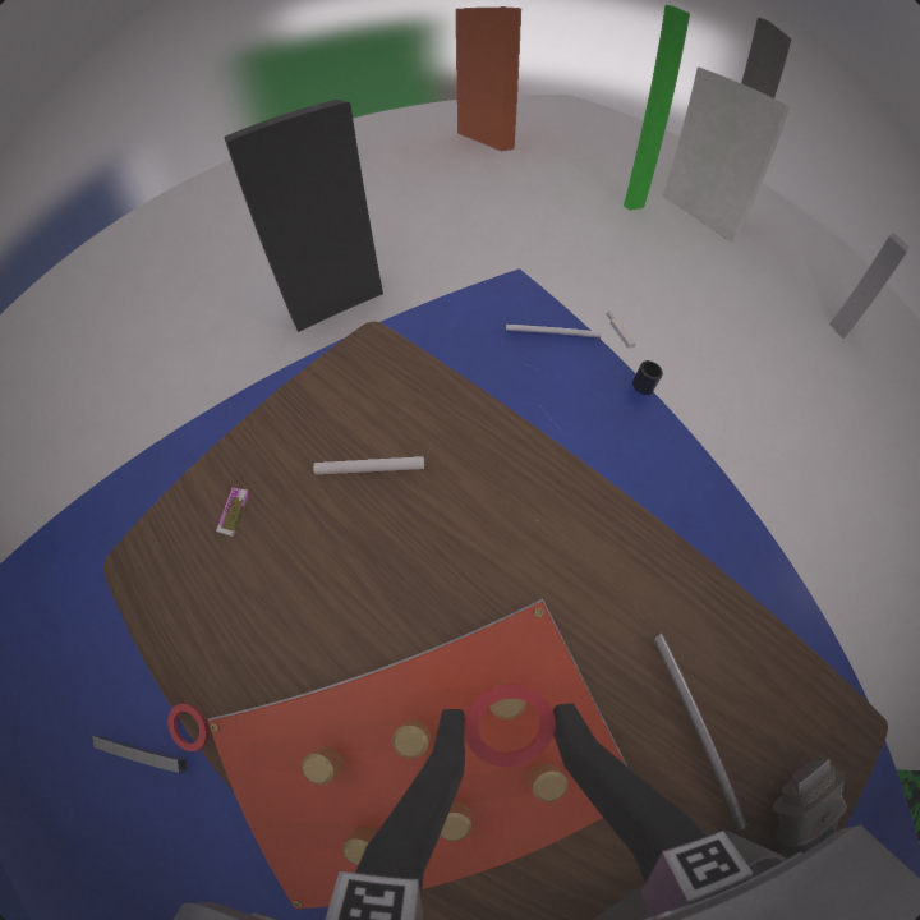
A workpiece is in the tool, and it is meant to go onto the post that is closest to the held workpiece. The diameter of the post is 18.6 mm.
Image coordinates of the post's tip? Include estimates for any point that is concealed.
[508, 703]

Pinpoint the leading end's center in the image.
[509, 724]

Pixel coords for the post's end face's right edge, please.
[522, 702]

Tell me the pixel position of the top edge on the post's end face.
[508, 689]

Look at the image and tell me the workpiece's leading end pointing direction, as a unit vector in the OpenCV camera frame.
[0.00, 0.35, 0.94]

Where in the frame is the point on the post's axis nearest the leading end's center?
[522, 717]

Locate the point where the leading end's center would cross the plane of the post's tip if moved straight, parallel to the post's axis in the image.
[498, 708]

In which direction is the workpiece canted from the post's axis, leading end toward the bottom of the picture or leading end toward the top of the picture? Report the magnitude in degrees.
Unclear from this view: probably between 24° up and 7° down. A closer look or another angle would help.

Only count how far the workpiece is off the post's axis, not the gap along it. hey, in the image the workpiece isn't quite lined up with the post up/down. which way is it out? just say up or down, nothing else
down

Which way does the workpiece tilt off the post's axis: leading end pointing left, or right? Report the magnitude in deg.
Can't tell exactly from this view: somewhere between 19° left and 12° right. I'd look again from closer, or from another side.
